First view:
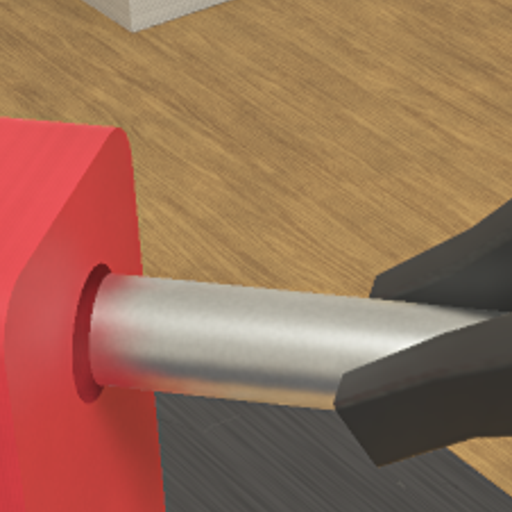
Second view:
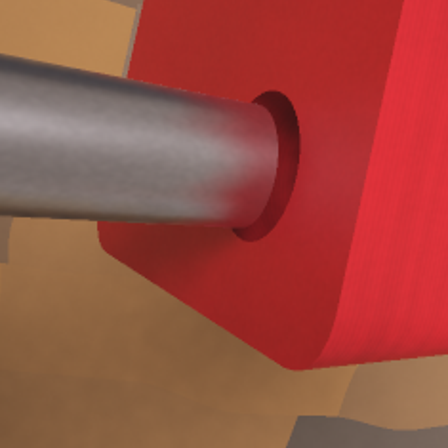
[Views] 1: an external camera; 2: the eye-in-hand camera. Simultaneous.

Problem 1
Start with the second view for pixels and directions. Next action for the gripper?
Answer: It's lined up and straight, so slide it straight in.
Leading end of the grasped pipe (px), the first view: (106, 329)
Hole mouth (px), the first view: (95, 333)
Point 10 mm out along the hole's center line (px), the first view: (163, 340)
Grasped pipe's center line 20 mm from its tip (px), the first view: (244, 343)
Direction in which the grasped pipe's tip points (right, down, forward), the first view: [-0.98, -0.10, 0.17]
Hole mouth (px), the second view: (259, 165)
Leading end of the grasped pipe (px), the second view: (247, 165)
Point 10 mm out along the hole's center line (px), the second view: (160, 150)
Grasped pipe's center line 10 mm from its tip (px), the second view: (143, 153)
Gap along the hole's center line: 1.6 mm
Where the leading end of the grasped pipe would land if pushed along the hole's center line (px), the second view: (261, 168)
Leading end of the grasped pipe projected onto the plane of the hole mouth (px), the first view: (95, 328)
